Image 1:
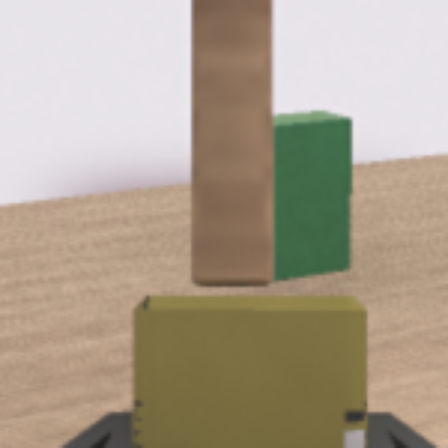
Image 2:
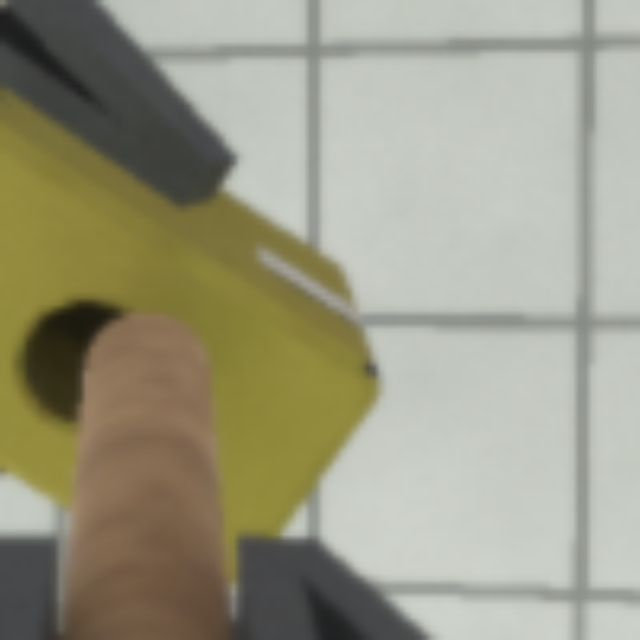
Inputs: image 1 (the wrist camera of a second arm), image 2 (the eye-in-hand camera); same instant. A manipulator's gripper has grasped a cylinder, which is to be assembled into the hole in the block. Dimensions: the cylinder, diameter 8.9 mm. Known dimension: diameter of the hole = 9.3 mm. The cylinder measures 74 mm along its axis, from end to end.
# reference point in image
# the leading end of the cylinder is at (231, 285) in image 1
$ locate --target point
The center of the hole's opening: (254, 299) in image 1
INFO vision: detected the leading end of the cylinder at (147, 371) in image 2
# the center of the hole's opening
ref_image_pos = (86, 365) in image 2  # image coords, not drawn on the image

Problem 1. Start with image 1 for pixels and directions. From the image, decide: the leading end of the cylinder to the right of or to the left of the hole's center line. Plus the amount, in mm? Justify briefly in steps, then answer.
Tip at (231, 285), hole at (254, 299)
Gap along the axis ≈ 1.6 mm
Pushed straight in, it lands at (231, 300)
Its miss has a component of 22.7 px left
Scale that way ≈ 9.4 px/mm
Offset = 22.7 / 9.4 = 2.4 mm
Answer: Left, 2.4 mm
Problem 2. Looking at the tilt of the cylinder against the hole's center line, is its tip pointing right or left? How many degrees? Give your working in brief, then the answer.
Tip at (231, 285)
20 mm back along its center line: (232, 99)
If it were straight, that would be at (232, 99)
The difference has a component of 0.0 px left
At about 9.31 px/mm, that's 0.0 / 9.31 = 0.0 mm
Its back end leans asin(0.0 / 20) = 0° that way
Answer: 0°
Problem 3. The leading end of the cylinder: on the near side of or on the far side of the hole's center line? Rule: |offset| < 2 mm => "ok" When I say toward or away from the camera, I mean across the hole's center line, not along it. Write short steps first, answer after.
Image 1: tip at (231, 285), hole at (254, 299)
Image 2: tip at (147, 371), hole at (86, 365)
Let g be the gap along the axis, d the offset away from image 1's camera, and s the offset to the right in image 1
s ≈ -2.4 mm
In image 1 it looks 1.5 mm out along the axis: 1.0 g - 0.03 d = 1.5
In image 2 it looks 4.3 mm across the axis (right is positive): 0.89 d - 0.46 s = 4.3
Solving: g = 1.6 mm, d = 3.6 mm
Answer: Far side
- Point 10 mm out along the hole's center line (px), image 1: (254, 203)
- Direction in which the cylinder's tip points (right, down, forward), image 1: [0.00, 1.00, 0.03]
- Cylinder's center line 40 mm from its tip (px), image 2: (146, 576)
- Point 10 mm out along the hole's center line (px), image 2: (82, 407)
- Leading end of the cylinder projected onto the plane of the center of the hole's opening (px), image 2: (147, 365)
